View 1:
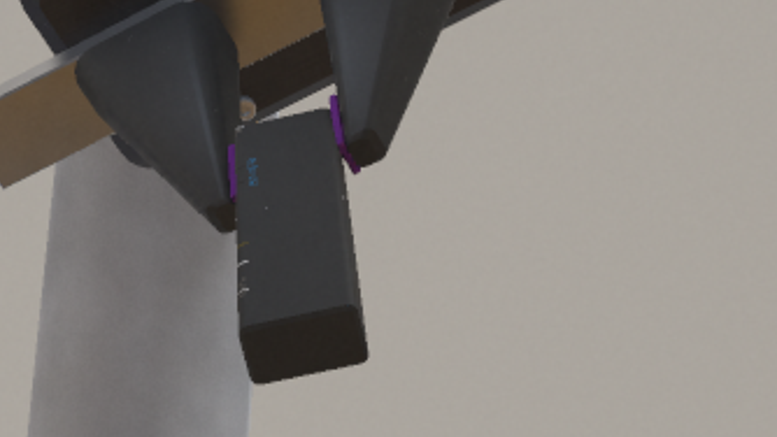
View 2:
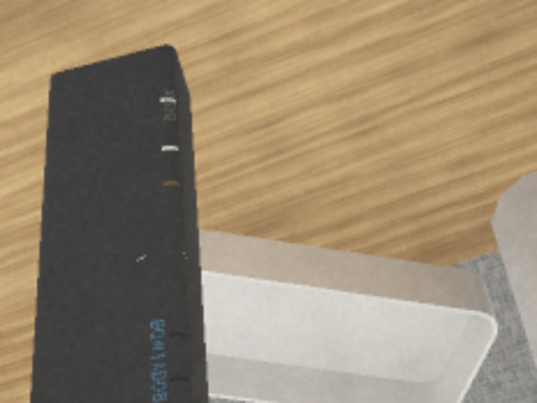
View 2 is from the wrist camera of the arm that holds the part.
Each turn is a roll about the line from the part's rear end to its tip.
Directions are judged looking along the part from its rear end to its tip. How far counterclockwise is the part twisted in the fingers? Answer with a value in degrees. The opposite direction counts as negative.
15.1
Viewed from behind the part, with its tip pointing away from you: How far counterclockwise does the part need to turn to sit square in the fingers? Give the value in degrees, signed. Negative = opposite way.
-15.1
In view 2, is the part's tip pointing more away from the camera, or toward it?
Away
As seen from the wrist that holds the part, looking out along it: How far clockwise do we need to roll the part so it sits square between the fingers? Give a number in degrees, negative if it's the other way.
15.1
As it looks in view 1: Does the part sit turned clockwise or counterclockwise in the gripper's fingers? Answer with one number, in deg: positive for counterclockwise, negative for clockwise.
-15.1
